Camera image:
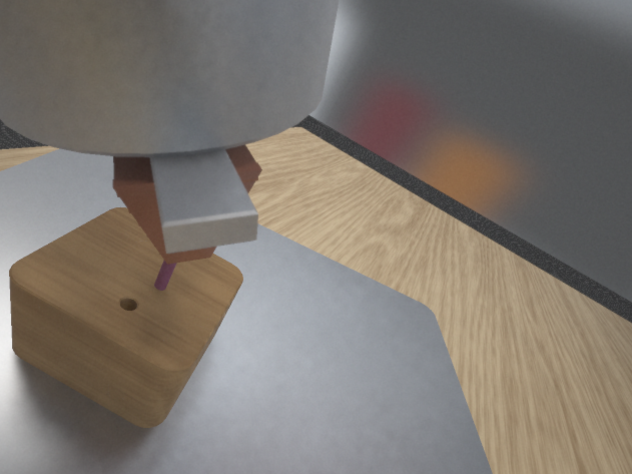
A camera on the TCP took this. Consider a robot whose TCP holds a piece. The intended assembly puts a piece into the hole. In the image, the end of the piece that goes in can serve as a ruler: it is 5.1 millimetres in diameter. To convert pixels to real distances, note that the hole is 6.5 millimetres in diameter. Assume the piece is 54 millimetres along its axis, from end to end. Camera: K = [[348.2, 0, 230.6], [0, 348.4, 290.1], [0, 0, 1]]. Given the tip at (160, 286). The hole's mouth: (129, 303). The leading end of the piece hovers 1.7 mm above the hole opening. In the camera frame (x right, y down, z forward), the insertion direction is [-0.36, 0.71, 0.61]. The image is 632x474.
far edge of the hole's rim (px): (130, 297)
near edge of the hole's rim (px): (127, 309)
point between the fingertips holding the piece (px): (184, 241)
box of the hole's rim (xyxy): [120, 297, 137, 309]
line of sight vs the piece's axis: 49 degrees
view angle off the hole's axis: 45 degrees
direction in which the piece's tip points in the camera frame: [-0.41, 0.69, 0.59]
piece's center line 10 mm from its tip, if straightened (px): (166, 267)
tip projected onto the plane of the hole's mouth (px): (159, 288)
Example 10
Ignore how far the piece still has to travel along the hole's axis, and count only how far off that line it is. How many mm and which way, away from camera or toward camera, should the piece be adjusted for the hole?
13 mm toward the camera.
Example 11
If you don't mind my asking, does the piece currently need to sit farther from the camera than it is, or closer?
closer
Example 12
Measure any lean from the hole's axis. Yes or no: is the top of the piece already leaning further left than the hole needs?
no
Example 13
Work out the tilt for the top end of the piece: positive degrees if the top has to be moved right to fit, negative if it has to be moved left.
-3°
